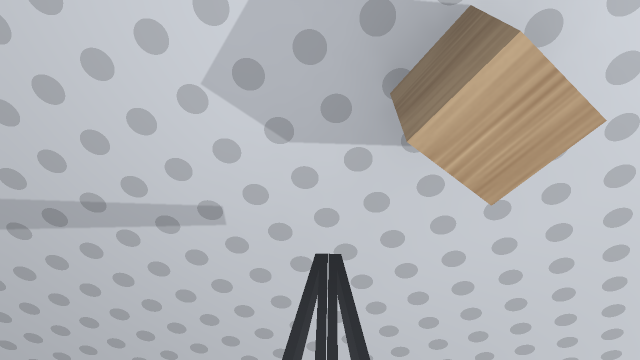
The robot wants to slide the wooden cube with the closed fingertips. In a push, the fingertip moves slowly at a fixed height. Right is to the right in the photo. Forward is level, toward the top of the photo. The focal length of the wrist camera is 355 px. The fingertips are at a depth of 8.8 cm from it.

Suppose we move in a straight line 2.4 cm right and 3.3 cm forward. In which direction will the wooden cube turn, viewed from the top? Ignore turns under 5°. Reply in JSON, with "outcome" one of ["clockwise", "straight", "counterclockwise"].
{"outcome": "straight"}
